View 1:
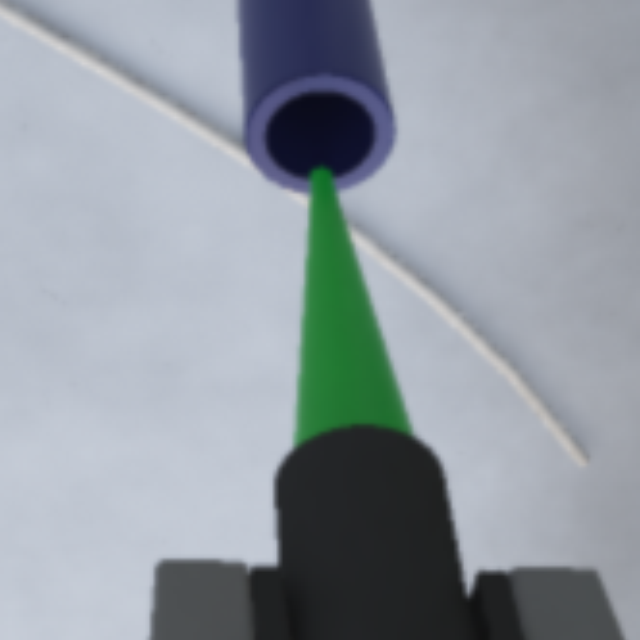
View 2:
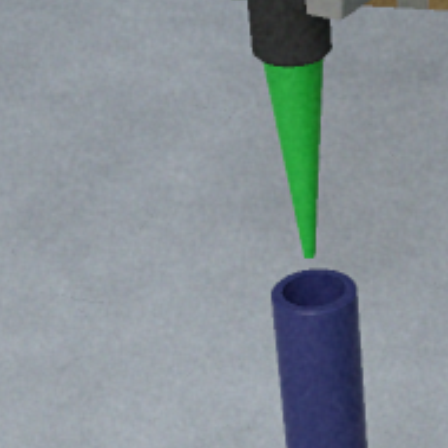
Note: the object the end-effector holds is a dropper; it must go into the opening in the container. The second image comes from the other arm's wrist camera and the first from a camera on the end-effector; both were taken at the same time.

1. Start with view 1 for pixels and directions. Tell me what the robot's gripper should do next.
It's lined up and straight, so push it straight in.
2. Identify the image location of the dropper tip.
(321, 176)
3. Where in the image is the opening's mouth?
(320, 136)
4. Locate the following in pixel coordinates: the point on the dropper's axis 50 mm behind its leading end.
(369, 567)
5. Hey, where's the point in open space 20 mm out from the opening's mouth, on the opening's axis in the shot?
(335, 254)
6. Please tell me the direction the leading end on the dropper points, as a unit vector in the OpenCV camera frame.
[0.03, -0.57, 0.82]
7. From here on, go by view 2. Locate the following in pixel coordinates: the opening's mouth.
(314, 289)
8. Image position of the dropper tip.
(309, 256)
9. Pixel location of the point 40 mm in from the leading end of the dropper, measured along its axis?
(293, 58)
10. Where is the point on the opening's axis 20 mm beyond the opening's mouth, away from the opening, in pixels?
(306, 197)
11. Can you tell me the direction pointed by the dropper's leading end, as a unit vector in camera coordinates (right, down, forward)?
[-0.01, 0.87, 0.49]
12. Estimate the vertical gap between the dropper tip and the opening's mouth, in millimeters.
7.4 mm
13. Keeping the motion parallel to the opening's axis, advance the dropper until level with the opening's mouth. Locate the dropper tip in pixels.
(312, 289)
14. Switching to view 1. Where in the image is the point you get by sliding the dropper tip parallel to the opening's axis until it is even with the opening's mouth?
(316, 136)
